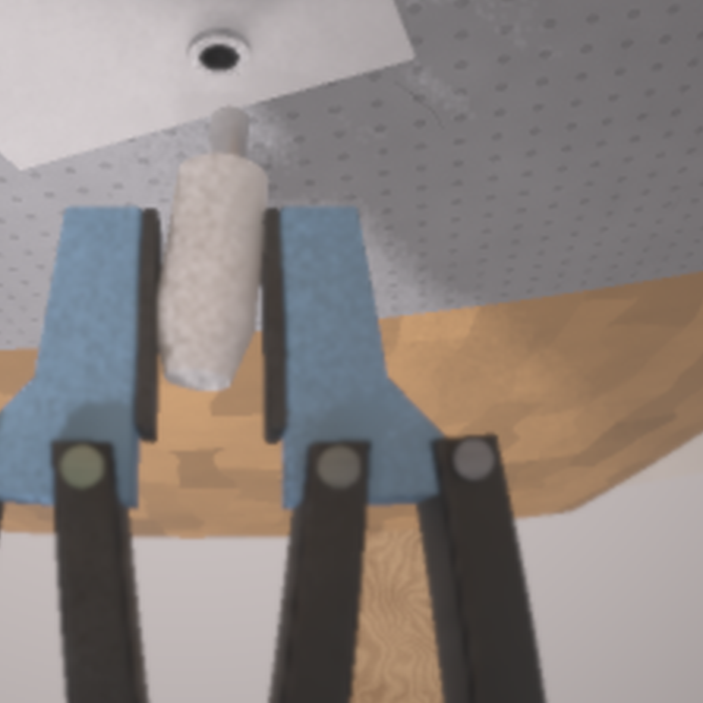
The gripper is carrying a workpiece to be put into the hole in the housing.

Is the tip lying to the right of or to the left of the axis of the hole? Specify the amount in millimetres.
1.5 mm right

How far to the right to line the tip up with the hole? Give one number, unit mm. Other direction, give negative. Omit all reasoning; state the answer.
-1.5

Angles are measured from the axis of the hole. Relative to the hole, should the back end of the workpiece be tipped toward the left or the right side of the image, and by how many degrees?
Toward the right side, 7 degrees

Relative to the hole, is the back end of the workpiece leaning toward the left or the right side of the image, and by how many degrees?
Toward the left side, 7 degrees
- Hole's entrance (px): (219, 57)
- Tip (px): (231, 114)
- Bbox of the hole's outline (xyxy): [199, 44, 239, 70]
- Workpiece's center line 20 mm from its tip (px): (215, 238)
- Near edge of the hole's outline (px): (219, 44)
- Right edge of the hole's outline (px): (239, 57)
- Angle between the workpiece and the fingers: 7 deg
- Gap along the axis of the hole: 9.8 mm
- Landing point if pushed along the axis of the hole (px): (229, 62)
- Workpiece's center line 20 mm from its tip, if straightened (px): (233, 238)
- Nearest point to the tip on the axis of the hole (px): (220, 109)
